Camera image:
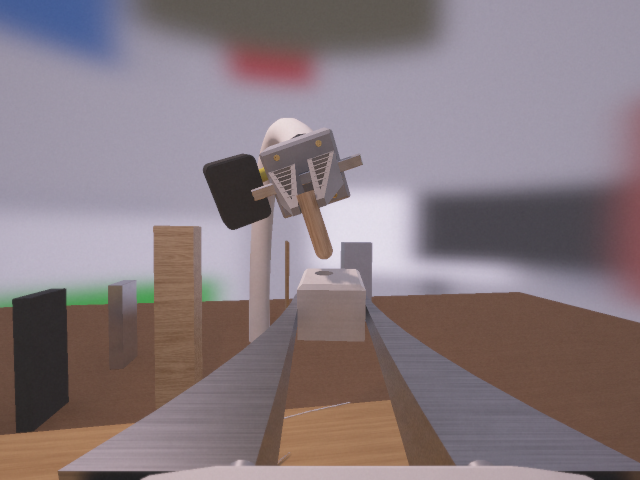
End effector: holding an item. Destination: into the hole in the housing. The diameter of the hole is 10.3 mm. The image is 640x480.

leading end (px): (326, 258)
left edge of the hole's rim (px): (314, 273)
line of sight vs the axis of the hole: 75°
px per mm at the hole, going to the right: 1.8
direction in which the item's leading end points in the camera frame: [0.31, 0.94, 0.13]
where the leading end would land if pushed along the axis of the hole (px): (326, 271)
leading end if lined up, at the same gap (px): (324, 260)
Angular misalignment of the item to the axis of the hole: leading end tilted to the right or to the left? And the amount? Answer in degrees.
right, 18°
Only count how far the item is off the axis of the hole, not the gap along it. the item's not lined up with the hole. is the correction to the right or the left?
to the left
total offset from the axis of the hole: 4 mm
